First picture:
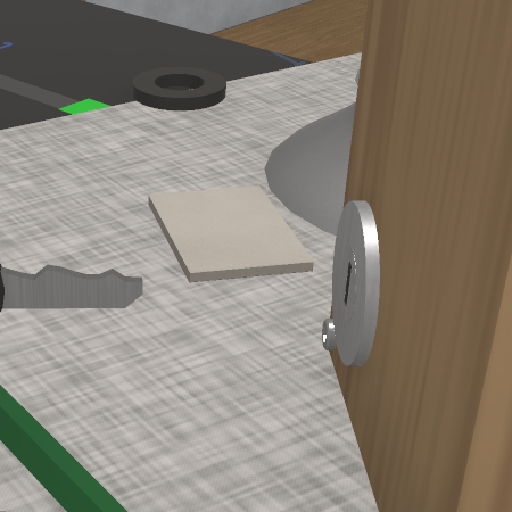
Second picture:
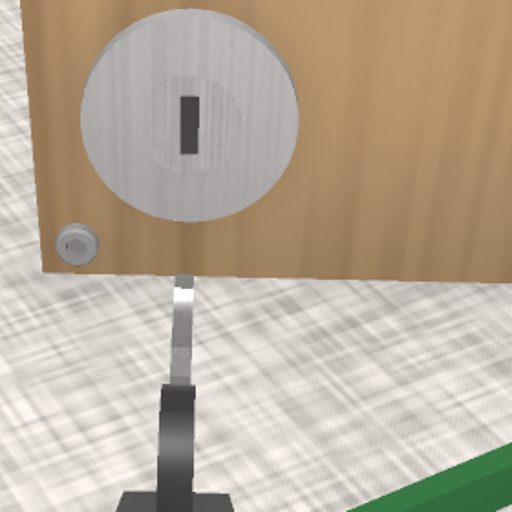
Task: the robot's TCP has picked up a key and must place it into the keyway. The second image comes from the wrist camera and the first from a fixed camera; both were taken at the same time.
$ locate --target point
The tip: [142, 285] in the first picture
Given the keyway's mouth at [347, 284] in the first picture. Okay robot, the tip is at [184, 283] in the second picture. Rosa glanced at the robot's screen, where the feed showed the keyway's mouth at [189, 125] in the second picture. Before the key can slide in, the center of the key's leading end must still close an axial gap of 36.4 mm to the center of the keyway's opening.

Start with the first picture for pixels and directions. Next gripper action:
It's lined up and straight, so guide it straight in.
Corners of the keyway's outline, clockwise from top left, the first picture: [349, 259], [351, 266], [346, 308], [344, 301]
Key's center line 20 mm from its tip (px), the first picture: [29, 286]
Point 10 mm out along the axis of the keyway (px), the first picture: [291, 284]
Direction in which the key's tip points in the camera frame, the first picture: [1.00, -0.01, -0.01]
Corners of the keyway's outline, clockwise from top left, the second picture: [180, 95], [199, 96], [198, 154], [179, 154]
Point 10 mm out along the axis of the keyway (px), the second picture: [187, 164]
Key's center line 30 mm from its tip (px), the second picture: [177, 463]
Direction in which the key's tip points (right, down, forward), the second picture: [0.02, -0.72, 0.69]
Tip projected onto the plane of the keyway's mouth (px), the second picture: [190, 125]
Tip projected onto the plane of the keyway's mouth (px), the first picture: [348, 284]
